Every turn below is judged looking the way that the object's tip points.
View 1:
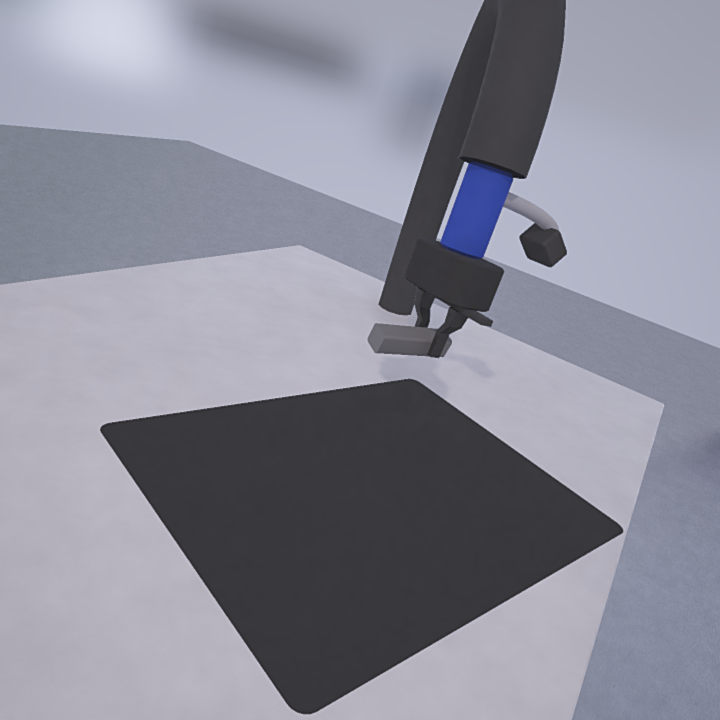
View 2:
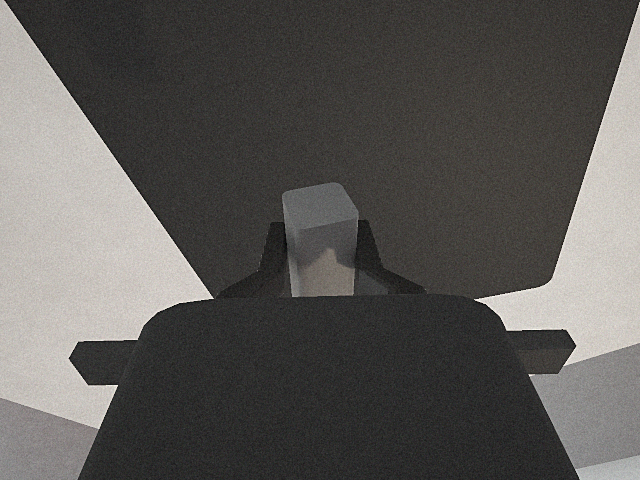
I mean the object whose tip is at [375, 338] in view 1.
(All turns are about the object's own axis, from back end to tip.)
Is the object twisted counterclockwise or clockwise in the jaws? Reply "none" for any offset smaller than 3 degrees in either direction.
Counterclockwise
